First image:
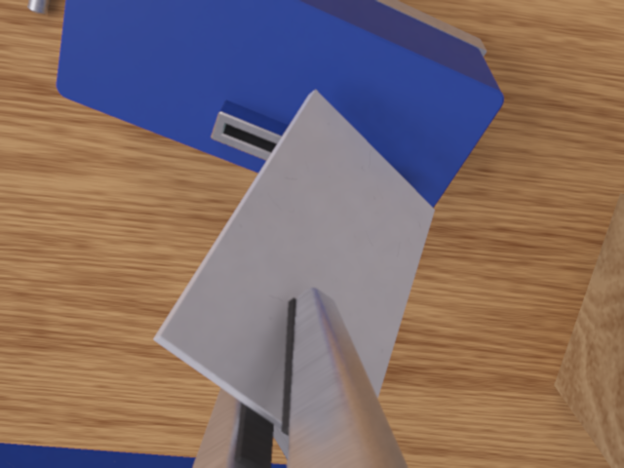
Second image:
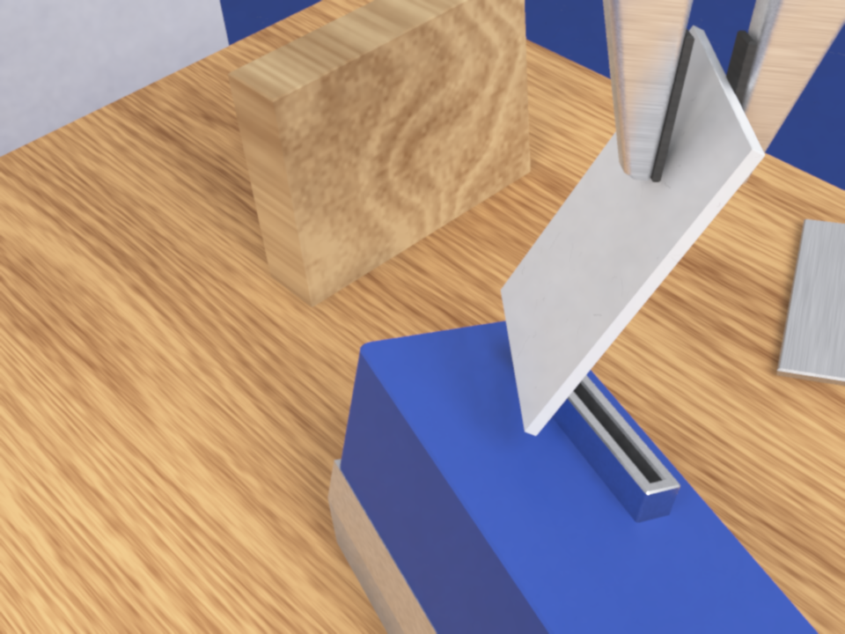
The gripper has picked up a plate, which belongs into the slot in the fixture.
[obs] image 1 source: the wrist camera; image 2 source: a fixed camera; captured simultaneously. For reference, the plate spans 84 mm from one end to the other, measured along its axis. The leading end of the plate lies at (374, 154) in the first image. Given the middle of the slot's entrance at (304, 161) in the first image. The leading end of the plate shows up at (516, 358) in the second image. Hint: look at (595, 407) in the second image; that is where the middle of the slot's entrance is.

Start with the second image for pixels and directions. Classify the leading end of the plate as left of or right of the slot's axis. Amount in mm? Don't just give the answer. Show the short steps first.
Leading end at (516, 358), slot at (595, 407)
Gap along the axis ≈ 3.6 mm
Pushed straight in, it lands at (513, 370)
Its miss has a component of 88.6 px left
Scale that way ≈ 4.16 px/mm
Offset = 88.6 / 4.16 = 21.3 mm
Answer: left, 21.3 mm

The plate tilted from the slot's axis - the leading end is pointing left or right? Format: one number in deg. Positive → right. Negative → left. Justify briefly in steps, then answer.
Leading end at (516, 358)
50 mm back along its center line: (634, 206)
If it were straight, that would be at (563, 180)
The difference has a component of 75.1 px right
At about 4.53 px/mm, that's 75.1 / 4.53 = 16.6 mm
Its back end leans asin(16.6 / 50) = 19° that way, so its leading end points left
Answer: -19

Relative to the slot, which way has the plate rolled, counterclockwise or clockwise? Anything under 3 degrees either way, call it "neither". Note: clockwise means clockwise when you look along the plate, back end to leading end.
clockwise

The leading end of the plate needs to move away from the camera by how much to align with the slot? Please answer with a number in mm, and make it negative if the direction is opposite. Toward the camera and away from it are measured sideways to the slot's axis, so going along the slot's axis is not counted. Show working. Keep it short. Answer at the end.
The second image: leading end at (516, 358), slot at (595, 407)
The first image: leading end at (374, 154), slot at (304, 161)
Let g be the gap along the axis, d the offset away from the second image's camera, and s the offset to the right in the second image
s ≈ -21.3 mm
In the second image it looks 5.4 mm out along the axis: 0.8 g + 0.6 d + 0.03 s = 5.4
In the first image it looks 20.0 mm across the axis (right is positive): 0.61 d - 0.8 s = 20.0
Solving: g = 3.9 mm, d = 4.9 mm
Answer: -4.9
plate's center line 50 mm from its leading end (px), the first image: (317, 282)
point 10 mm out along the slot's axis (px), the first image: (301, 178)
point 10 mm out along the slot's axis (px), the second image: (605, 374)
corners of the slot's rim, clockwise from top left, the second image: (534, 342), (546, 340), (663, 478), (650, 481)
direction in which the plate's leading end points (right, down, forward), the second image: [-0.48, 0.70, 0.53]
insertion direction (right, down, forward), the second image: [-0.16, 0.81, 0.57]
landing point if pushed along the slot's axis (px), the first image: (374, 148)

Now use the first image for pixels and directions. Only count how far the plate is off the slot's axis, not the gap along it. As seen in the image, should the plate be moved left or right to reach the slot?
Left

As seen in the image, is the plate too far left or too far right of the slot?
Too far right
